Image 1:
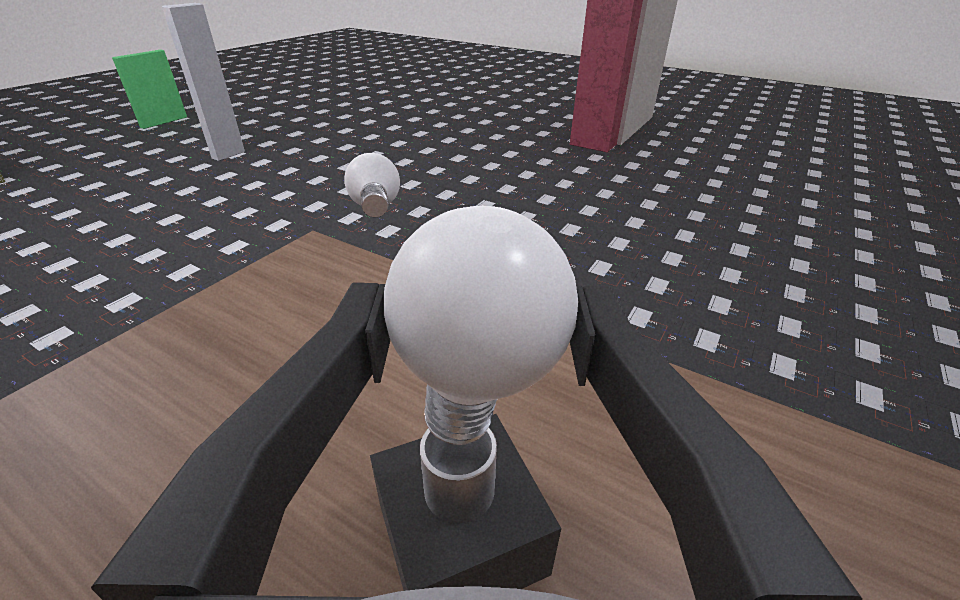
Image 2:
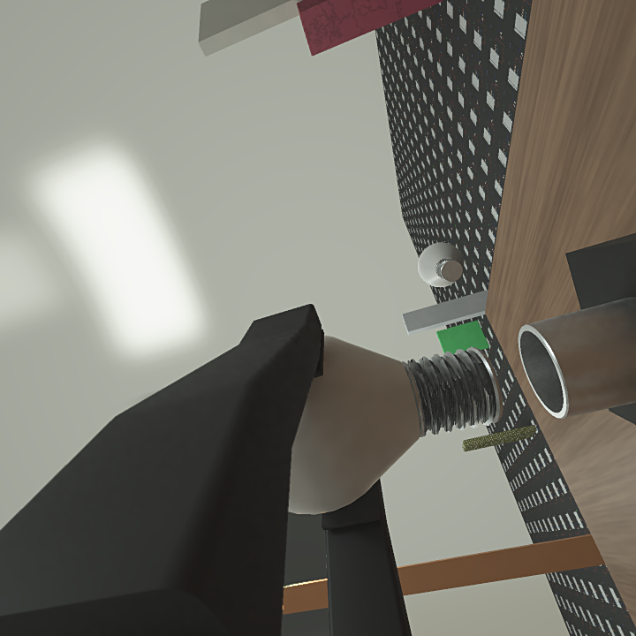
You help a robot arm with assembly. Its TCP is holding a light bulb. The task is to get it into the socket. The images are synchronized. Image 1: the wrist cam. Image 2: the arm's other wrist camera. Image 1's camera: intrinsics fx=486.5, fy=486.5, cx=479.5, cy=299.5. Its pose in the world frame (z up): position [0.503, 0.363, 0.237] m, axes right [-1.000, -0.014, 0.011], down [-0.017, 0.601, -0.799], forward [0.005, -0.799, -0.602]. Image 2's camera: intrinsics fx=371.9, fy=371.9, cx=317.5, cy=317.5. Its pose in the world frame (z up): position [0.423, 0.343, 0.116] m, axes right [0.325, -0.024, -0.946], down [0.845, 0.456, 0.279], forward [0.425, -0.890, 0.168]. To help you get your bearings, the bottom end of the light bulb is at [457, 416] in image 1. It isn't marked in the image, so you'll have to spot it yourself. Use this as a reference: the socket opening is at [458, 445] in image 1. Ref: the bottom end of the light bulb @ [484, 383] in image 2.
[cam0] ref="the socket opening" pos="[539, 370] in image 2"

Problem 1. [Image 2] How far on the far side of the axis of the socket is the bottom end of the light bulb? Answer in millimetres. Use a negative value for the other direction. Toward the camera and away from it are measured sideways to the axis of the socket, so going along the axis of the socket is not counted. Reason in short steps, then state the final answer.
Image 2: leading end at [484, 383], socket at [539, 370]
Image 1: leading end at [457, 416], socket at [458, 445]
Let g be the gap along the axis, d the offset away from image 2's camera, and s the offset downward in image 2
s ≈ -0.1 mm
In image 2 it looks 16.5 mm out along the axis: 0.95 g + 0.3 d = 16.5
In image 1 it looks -0.1 mm across the axis (right is positive): -0.61 d - 0.8 s = -0.1
Solving: g = 17.3 mm, d = 0.3 mm
Answer: +0.3
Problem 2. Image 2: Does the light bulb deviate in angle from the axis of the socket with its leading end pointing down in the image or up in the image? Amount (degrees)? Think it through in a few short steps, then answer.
Leading end at [484, 383]
50 mm back along its center line: [336, 413]
If it were straight, that would be at [340, 419]
The difference has a component of 6.7 px up in the image
At about 3.01 px/mm, that's 6.7 / 3.01 = 2.2 mm
Its back end leans asin(2.2 / 50) = 3° that way, so its leading end points down in the image
Answer: down, 3°
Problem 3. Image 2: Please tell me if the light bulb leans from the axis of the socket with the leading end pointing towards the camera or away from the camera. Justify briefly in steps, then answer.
If it were straight, the light bulb would be seen about 79° from end-on
It's seen about 70° from end-on
Its back end leans 79 - 70 = 9° towards the camera, so its leading end points away from the camera
Answer: away
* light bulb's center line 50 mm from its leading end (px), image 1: [476, 324]
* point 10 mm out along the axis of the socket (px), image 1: [457, 429]
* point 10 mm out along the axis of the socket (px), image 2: [507, 378]
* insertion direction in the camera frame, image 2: [0.95, -0.28, -0.17]
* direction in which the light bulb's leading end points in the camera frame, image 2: [0.98, -0.20, -0.02]
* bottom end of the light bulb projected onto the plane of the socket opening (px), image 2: [539, 370]
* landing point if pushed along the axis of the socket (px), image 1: [458, 444]
